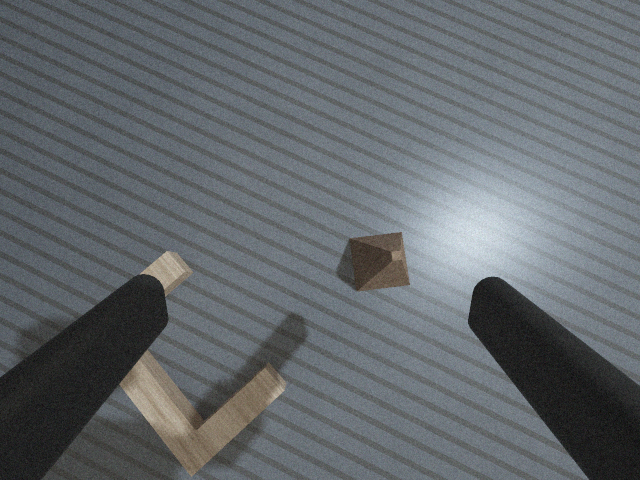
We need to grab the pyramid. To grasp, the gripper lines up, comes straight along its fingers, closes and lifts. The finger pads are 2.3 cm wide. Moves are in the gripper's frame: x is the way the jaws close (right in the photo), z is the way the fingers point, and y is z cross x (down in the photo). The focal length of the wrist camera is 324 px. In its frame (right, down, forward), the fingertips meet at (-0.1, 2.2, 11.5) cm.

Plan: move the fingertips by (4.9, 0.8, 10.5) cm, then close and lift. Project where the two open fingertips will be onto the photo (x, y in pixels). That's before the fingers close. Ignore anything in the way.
(313, 237) and (471, 238)

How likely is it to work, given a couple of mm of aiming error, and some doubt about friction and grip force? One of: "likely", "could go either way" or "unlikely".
likely
